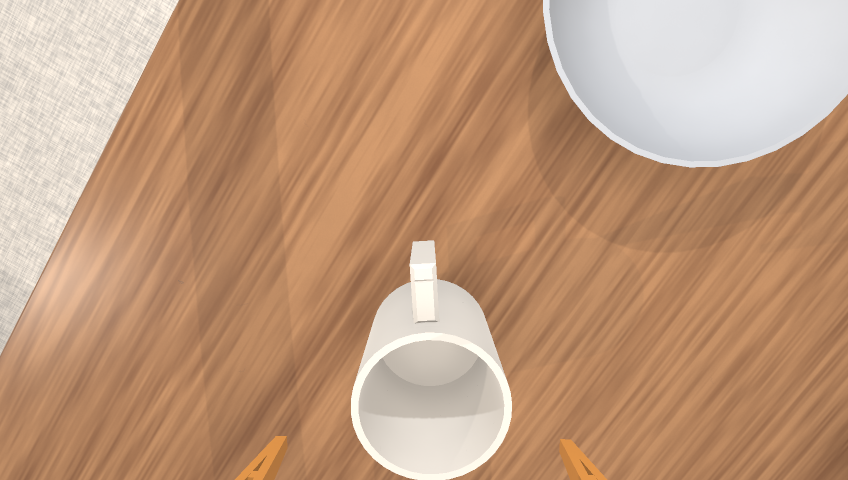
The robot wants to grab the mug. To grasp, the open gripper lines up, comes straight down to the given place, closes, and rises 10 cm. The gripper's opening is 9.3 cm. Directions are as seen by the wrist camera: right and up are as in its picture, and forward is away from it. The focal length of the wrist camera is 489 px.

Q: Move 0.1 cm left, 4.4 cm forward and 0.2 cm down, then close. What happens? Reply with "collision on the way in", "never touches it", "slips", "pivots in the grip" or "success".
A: never touches it

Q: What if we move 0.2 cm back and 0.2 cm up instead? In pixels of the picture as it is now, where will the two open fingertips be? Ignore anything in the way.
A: (285, 437) and (560, 441)

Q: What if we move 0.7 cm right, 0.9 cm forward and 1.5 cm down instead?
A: (314, 473) and (572, 476)

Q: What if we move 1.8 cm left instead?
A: (235, 442) and (508, 445)

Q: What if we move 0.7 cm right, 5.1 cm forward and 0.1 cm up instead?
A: (334, 393) and (542, 395)
